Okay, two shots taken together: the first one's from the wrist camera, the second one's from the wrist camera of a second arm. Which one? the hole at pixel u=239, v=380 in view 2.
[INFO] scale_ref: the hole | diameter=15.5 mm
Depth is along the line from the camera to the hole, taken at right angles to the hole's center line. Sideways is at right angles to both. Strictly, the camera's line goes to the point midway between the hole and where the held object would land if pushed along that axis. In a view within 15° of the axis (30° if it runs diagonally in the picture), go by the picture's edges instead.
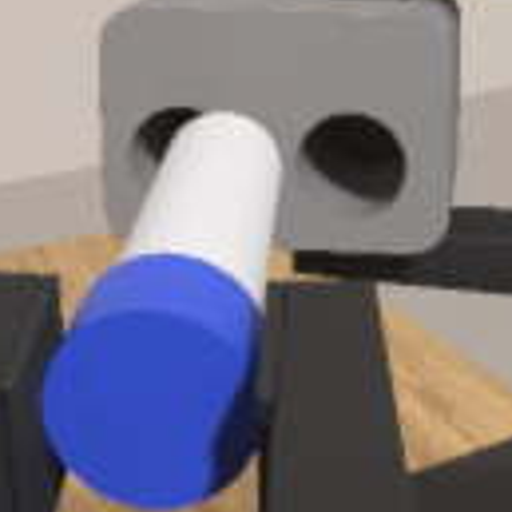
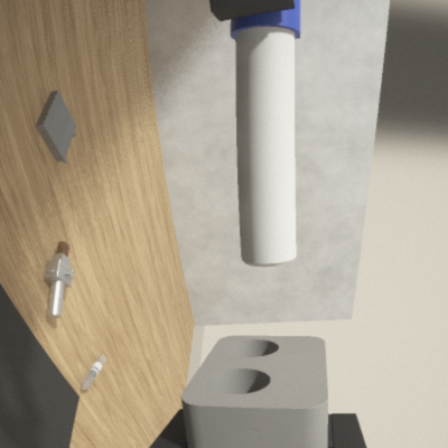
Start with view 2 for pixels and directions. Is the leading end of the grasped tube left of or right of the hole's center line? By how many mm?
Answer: 8 mm right

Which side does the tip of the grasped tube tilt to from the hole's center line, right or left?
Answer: right

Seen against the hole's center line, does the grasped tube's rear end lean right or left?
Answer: left

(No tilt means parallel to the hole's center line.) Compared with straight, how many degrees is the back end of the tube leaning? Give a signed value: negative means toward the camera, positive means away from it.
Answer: -6.4°

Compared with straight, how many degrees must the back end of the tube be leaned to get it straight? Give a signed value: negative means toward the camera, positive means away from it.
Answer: +6.4°

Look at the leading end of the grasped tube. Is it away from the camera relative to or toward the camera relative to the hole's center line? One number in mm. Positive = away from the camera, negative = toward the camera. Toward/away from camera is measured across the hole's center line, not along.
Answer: 11

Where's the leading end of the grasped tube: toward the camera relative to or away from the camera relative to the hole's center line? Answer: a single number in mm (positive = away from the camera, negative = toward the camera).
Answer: 11
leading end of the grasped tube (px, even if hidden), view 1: (224, 167)
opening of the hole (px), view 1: (350, 166)
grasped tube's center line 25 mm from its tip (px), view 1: (204, 230)
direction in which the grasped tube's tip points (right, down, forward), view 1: [-0.05, -0.13, 0.99]
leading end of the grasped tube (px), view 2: (268, 260)
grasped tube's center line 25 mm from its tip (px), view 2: (265, 161)
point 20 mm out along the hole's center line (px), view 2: (235, 301)
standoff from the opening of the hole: 28 mm
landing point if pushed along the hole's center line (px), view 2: (271, 362)
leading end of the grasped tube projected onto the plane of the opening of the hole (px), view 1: (262, 117)
